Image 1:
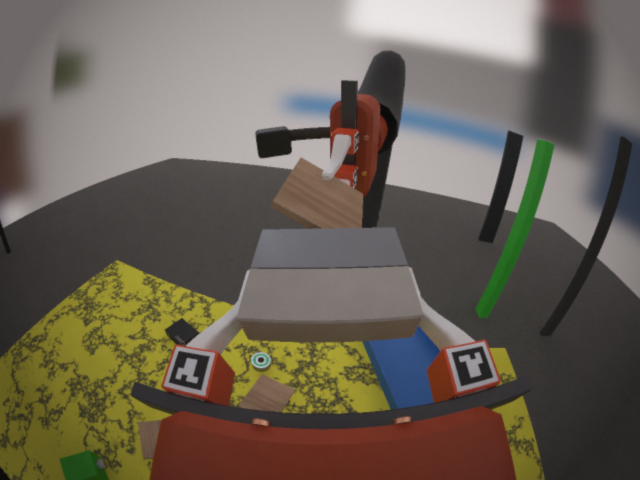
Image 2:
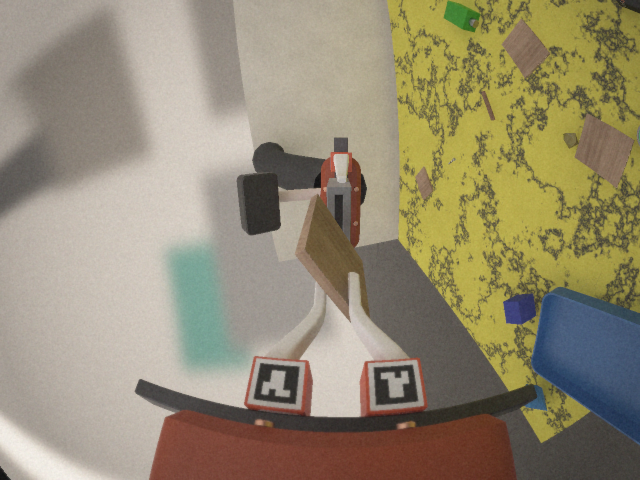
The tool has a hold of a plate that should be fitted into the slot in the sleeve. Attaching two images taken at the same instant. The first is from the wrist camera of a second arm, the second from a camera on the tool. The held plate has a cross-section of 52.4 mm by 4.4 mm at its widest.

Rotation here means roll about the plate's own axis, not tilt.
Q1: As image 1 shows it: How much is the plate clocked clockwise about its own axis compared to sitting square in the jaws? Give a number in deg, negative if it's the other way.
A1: +31
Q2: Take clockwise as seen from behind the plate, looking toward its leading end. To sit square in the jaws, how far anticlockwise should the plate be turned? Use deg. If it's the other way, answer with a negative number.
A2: -31
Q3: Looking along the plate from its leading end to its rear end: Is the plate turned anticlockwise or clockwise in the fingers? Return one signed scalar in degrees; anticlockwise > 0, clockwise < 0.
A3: -31
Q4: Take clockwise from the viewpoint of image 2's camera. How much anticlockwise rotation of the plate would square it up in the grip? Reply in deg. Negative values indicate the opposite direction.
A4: -31
